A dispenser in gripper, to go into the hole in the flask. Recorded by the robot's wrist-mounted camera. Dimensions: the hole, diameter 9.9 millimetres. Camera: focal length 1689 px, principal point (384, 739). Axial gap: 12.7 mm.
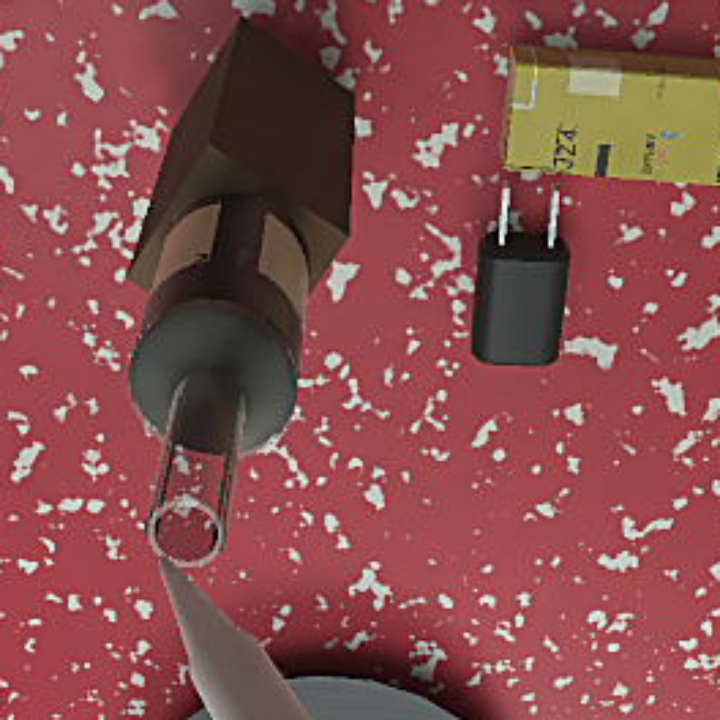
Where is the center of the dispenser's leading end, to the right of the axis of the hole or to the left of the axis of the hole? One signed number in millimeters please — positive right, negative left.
-3
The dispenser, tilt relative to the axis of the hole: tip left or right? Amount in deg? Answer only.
13° left
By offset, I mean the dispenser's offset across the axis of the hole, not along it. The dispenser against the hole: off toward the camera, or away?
toward the camera
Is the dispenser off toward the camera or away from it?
toward
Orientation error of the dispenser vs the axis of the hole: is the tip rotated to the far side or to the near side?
Far side
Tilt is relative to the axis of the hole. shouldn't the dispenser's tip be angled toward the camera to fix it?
yes
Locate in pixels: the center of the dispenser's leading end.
(163, 560)
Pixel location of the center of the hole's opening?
(185, 533)
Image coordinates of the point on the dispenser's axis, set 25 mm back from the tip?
(196, 614)
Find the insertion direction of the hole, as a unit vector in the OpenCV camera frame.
[0.00, -0.60, 0.80]
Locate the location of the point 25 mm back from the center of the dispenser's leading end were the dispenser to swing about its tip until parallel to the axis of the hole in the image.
(144, 657)
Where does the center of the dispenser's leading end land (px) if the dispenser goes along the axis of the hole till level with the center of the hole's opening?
(172, 517)
